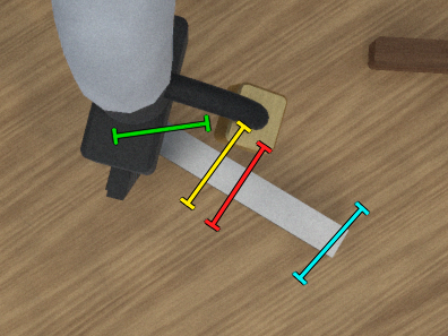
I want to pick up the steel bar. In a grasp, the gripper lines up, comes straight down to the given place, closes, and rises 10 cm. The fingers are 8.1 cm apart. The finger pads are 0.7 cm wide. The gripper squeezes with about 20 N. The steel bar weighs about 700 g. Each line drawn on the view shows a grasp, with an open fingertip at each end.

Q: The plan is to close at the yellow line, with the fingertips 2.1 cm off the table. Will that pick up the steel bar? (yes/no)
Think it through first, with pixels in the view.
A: Open fingertips: (187, 203) and (243, 126)
Way in: clear.
Between the pads: nothing. They close 0.4 cm short of it.
Answer: no
